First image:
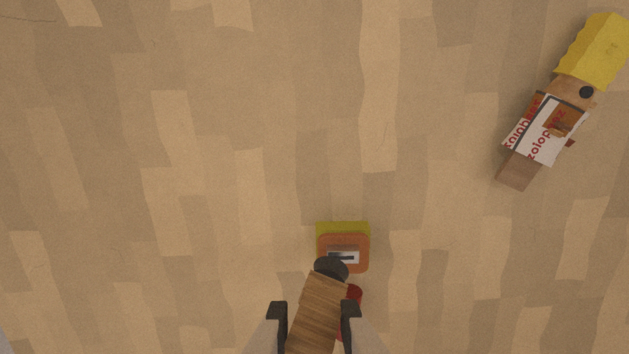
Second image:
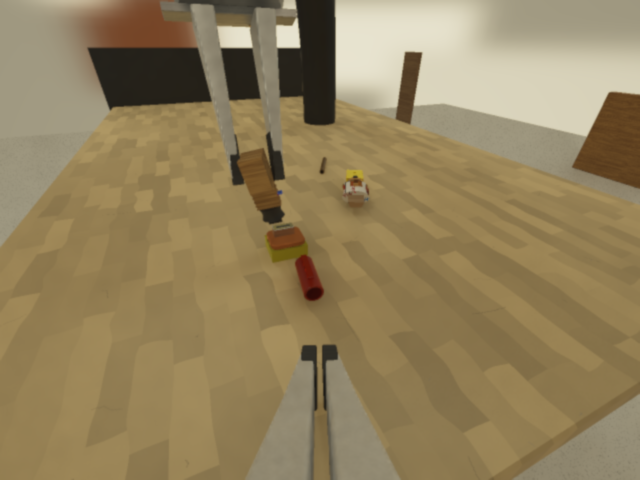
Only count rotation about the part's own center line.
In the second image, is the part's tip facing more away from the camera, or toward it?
away
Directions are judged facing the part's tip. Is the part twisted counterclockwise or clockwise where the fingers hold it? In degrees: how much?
counterclockwise, 18°
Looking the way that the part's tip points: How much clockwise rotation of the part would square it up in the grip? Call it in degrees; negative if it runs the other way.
-18
